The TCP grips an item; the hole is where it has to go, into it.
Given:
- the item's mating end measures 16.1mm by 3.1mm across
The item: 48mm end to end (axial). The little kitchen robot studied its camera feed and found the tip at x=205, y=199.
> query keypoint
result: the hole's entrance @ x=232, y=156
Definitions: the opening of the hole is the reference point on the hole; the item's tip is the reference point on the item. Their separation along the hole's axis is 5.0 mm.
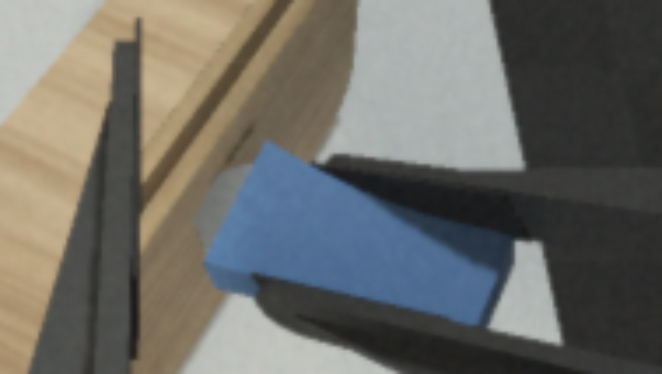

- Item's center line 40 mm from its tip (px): x=437, y=294
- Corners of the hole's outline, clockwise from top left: x=254, y=119, x=253, y=131, x=211, y=194, x=210, y=182
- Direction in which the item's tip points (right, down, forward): [-0.87, -0.29, 0.40]
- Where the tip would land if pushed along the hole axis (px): x=179, y=188
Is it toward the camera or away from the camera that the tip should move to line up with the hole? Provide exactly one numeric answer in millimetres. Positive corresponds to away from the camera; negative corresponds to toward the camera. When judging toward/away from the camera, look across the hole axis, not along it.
+20.5
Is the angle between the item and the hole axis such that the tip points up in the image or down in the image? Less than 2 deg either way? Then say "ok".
ok
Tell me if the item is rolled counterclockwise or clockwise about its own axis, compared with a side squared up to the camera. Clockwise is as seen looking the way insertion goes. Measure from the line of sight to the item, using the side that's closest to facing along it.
Clockwise
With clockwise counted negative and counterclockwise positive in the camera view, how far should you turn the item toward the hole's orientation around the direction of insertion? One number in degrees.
-17°
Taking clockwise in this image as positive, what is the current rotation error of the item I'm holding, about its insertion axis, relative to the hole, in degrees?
-17°
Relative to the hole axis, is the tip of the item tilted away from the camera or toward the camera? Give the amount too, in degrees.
Away, 1 deg
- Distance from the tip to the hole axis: 22.2 mm
